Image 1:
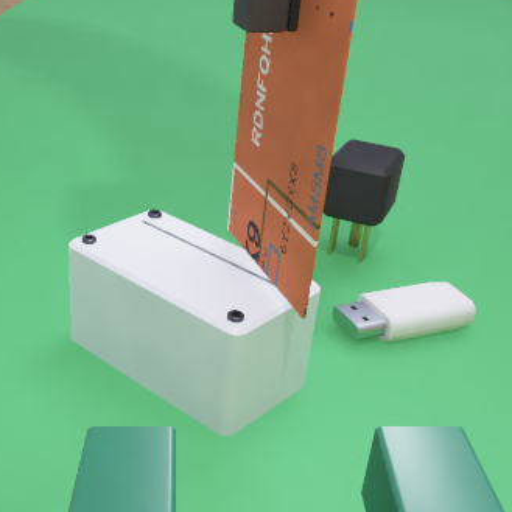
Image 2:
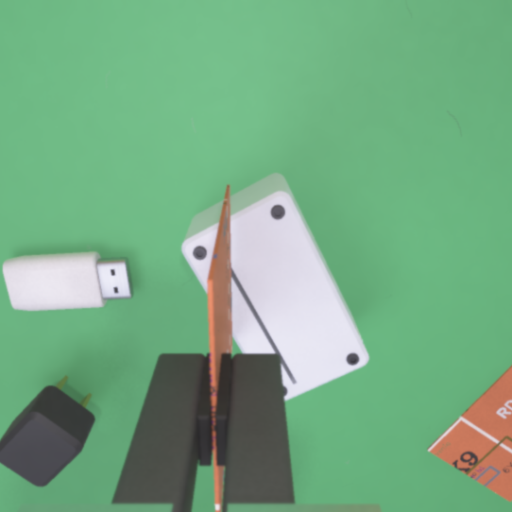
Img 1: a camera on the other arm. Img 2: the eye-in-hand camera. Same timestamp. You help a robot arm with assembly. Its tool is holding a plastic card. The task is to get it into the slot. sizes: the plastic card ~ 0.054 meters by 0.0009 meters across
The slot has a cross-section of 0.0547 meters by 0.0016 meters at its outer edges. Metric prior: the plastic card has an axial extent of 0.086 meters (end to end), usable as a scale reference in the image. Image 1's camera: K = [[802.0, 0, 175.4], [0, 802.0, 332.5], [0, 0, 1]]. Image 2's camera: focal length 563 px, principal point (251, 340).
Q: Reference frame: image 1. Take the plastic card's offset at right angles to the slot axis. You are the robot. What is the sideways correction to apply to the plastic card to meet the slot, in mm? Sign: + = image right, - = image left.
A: -17.6 mm
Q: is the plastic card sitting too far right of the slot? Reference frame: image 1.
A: yes
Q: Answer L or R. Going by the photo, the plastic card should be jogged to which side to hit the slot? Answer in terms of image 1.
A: L
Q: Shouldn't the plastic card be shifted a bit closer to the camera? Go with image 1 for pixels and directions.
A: No
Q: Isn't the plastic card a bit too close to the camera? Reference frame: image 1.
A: Yes
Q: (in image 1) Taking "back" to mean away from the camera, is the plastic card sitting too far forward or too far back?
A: too far forward
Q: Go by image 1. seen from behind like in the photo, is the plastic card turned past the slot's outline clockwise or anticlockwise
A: clockwise
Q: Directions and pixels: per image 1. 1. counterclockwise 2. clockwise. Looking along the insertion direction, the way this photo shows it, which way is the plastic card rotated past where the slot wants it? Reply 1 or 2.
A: 2
